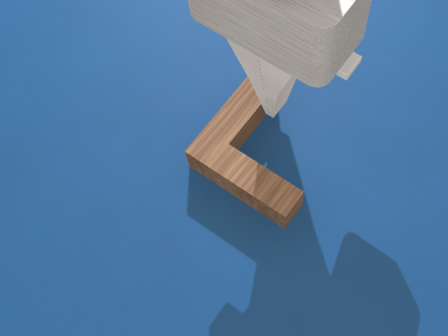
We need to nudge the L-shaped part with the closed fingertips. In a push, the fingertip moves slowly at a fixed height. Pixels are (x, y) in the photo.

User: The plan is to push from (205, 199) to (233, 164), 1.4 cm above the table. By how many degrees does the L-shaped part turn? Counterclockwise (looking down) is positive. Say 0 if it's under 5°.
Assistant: 0
